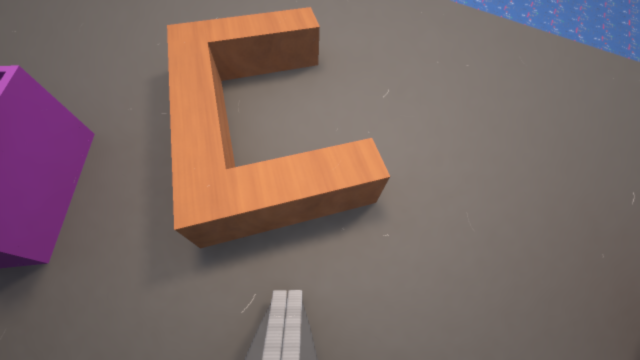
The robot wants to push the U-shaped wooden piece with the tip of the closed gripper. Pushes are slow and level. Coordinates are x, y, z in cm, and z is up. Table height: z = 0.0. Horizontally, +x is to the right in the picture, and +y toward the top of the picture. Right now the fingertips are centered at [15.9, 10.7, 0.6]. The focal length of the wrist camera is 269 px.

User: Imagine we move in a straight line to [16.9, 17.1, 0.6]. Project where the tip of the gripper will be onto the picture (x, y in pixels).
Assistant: [310, 178]

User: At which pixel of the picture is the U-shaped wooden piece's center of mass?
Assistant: [244, 111]

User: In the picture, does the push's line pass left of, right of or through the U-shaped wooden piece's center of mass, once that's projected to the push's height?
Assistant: Right of it

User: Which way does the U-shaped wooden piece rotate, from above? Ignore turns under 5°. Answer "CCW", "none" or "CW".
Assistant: CCW

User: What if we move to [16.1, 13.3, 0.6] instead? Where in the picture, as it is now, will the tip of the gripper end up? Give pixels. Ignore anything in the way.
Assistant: [293, 241]

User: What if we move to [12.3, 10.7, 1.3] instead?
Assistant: [206, 293]

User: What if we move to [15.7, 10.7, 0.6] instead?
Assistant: [282, 295]

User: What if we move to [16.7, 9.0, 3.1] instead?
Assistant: [303, 337]
